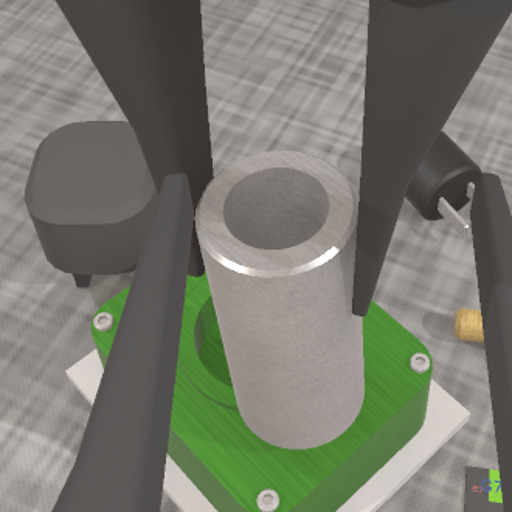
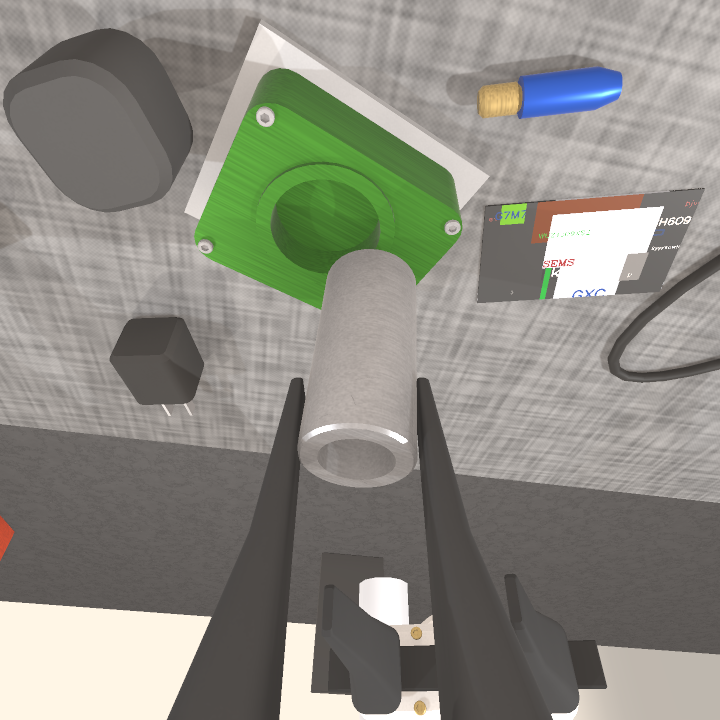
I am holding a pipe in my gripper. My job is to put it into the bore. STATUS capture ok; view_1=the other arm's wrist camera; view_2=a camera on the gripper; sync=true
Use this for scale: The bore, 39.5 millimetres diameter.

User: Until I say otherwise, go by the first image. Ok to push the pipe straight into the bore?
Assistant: No. Tilt the pipe's tail end 2° to the right, pivoting on its tip. Move the pipe 8.9 mm to the left and 23.8 mm away from the viewer. Then slide it straight in.

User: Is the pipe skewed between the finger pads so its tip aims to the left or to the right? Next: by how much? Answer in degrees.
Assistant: Right, 4°
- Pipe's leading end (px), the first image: (300, 388)
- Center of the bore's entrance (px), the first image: (262, 329)
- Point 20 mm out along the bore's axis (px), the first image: (258, 289)
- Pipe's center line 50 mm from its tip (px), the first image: (285, 277)
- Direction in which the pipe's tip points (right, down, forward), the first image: [0.04, 0.69, 0.72]
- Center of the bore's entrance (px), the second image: (325, 230)
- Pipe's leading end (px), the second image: (371, 286)
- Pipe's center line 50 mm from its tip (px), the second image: (362, 390)
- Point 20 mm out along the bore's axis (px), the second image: (321, 265)
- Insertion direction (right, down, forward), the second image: [0.03, -0.75, 0.66]
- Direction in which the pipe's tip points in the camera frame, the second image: [0.07, -0.75, 0.66]
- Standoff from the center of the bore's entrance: 7.7 mm
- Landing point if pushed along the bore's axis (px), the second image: (371, 273)
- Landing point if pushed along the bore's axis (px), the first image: (301, 402)
